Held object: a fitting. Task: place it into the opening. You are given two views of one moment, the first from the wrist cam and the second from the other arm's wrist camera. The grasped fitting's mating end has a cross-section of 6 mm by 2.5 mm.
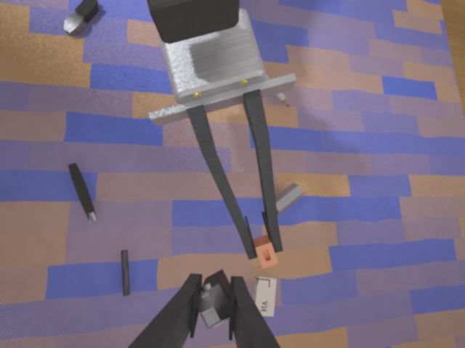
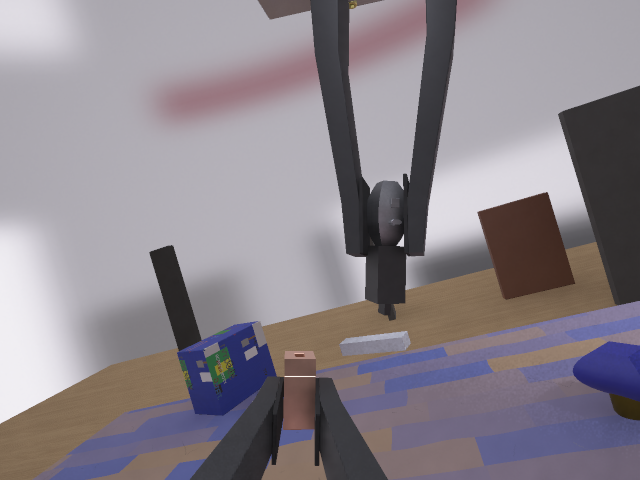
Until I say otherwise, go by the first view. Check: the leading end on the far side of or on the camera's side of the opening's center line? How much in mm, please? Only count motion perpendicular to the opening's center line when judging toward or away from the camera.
far side, 6.2 mm
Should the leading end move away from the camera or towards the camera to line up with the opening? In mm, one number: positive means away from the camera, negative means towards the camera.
-6.2
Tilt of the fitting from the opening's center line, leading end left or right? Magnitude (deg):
right, 1 deg
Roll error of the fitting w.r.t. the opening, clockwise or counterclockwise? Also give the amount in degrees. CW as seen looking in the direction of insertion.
counterclockwise, 10 deg
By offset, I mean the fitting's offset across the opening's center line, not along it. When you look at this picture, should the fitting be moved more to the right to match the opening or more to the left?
right
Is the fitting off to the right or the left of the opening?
It's off to the left.
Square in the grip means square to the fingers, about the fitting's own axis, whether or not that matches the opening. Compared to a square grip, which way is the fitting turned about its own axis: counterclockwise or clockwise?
counterclockwise
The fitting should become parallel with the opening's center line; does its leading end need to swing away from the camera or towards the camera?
towards
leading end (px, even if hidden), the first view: (219, 280)
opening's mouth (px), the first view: (266, 255)
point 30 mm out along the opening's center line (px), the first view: (274, 271)
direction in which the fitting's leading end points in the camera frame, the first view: [0.04, 0.10, 0.99]
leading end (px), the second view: (384, 313)
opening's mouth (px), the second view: (299, 354)
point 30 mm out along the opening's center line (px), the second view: (301, 274)
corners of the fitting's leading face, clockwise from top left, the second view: (378, 312), (384, 312), (390, 315), (384, 315)
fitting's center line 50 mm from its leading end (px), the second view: (386, 184)
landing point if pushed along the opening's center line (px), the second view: (384, 354)
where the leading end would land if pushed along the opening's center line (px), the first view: (220, 271)
